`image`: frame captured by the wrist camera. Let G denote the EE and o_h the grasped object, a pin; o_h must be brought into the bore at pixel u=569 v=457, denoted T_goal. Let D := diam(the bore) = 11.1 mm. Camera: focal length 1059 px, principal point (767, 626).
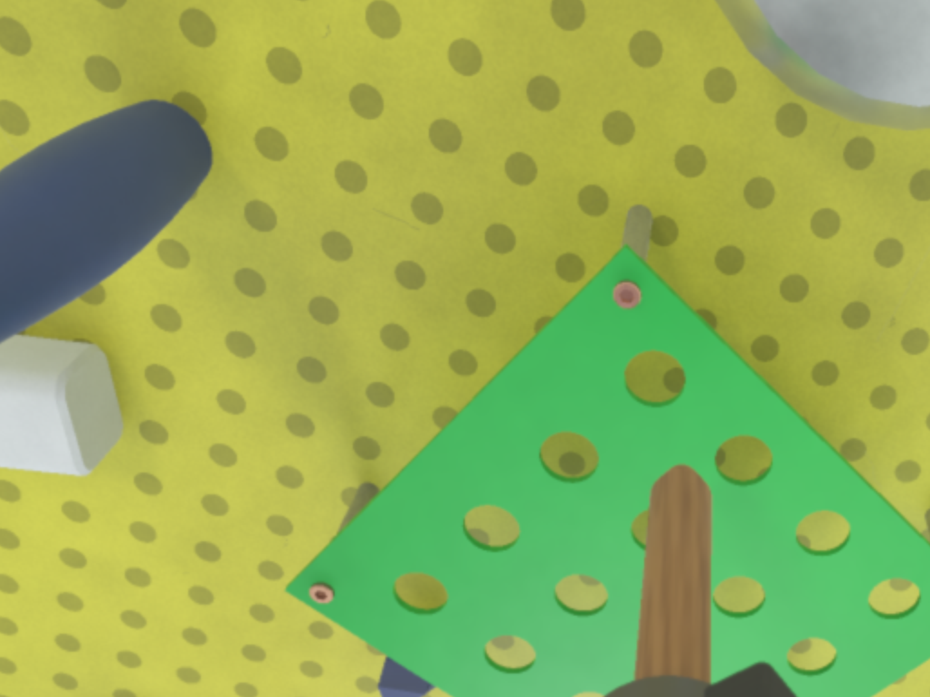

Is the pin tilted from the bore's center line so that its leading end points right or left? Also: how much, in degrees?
0°
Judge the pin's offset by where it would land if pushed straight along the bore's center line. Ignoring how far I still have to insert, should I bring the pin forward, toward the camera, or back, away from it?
I should bring it back.
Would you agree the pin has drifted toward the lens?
Yes
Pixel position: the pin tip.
(681, 477)
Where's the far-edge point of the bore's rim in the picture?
(566, 482)
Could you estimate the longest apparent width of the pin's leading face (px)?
31 px
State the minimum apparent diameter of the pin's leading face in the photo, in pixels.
26 px
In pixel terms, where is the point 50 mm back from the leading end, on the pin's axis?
(672, 686)
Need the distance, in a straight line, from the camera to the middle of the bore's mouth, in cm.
20.6 cm
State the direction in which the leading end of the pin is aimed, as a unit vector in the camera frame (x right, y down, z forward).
[-0.04, -0.64, 0.77]
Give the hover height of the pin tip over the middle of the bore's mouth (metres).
0.0270 m
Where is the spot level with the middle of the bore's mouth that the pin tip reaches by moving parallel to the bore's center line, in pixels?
(685, 399)
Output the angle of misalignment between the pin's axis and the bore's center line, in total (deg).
0°
